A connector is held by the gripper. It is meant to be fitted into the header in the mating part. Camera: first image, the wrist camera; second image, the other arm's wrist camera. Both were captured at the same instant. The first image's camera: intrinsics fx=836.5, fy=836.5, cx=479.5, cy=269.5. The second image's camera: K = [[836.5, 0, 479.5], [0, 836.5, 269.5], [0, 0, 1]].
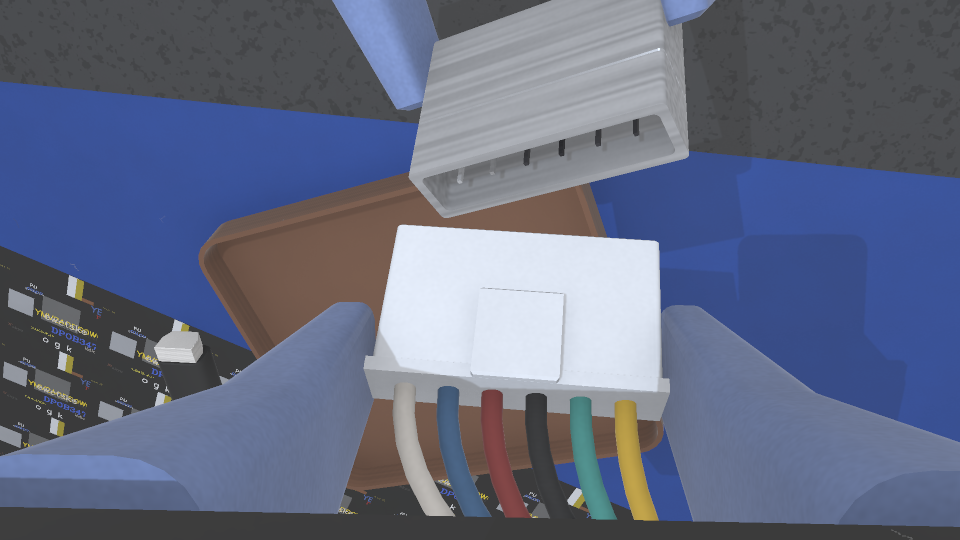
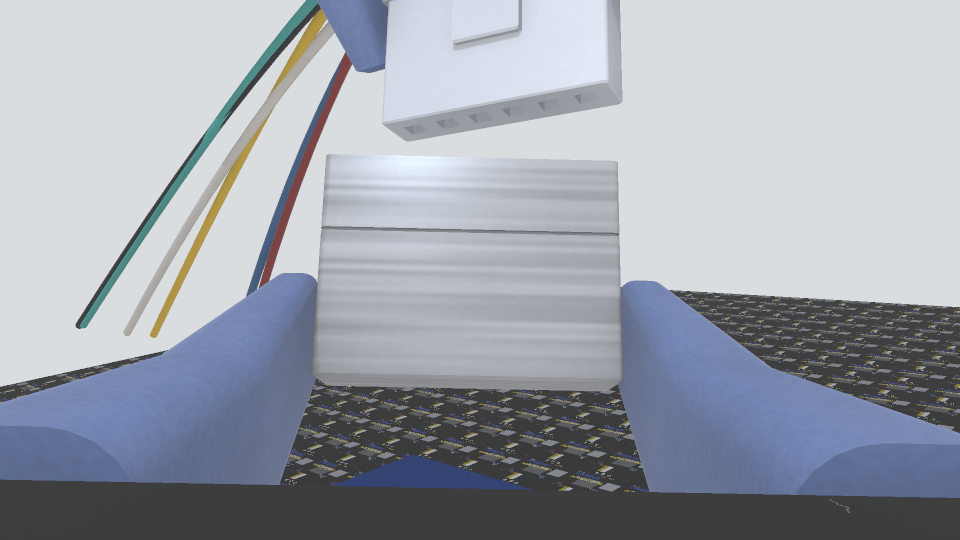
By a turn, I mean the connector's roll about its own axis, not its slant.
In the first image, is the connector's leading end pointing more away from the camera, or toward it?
Away
